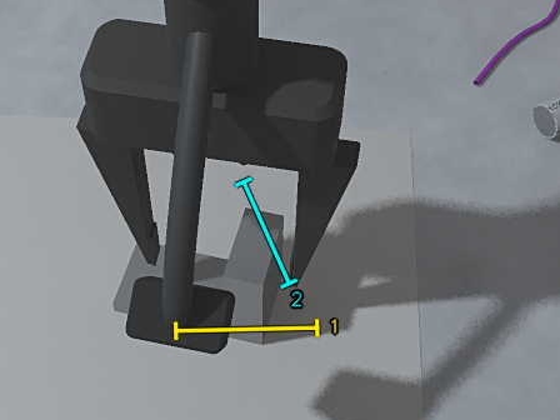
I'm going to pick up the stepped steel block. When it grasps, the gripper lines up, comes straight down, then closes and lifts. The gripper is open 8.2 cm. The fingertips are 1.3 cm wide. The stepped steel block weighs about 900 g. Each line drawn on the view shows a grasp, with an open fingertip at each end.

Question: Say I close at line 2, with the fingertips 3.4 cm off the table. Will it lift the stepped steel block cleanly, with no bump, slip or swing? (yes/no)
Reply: no
